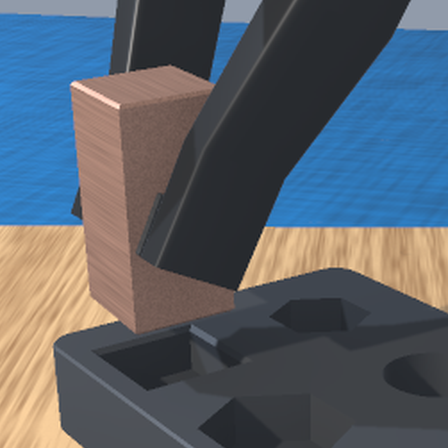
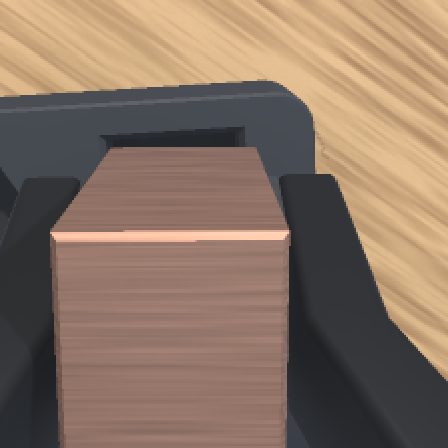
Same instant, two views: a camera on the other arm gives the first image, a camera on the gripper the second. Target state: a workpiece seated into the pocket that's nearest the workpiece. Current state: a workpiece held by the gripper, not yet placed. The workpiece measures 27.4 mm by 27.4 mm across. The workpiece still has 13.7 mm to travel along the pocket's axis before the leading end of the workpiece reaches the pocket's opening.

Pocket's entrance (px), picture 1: (170, 355)
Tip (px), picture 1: (161, 305)
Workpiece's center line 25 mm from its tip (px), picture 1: (155, 212)
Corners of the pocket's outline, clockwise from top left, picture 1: (97, 351), (189, 326), (245, 360), (149, 387)
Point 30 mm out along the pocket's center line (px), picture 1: (164, 245)
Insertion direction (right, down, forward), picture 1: [0.03, 0.90, 0.43]
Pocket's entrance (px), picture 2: (176, 202)
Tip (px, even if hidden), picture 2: (184, 216)
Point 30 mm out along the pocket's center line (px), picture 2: (176, 249)
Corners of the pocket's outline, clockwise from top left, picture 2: (105, 141), (238, 133), (244, 259), (116, 268)
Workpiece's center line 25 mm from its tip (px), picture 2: (180, 258)
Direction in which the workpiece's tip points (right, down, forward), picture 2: [0.01, -0.18, 0.98]
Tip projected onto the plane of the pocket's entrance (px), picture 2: (184, 197)
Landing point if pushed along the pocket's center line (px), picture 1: (164, 354)

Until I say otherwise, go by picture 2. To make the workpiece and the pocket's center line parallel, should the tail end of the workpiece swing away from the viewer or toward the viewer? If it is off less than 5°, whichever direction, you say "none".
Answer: none

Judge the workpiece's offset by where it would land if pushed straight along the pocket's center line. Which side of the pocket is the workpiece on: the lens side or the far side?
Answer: the lens side

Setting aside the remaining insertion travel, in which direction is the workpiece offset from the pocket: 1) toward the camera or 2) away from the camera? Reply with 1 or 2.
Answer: 1

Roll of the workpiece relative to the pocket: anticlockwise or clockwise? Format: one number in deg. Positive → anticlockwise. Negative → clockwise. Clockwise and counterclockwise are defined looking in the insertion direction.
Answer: -3

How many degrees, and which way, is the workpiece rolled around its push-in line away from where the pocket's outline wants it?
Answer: 3° clockwise.

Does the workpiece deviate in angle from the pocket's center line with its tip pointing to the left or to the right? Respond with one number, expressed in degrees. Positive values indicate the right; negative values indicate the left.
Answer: +2

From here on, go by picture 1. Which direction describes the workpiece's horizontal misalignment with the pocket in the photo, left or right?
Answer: Left
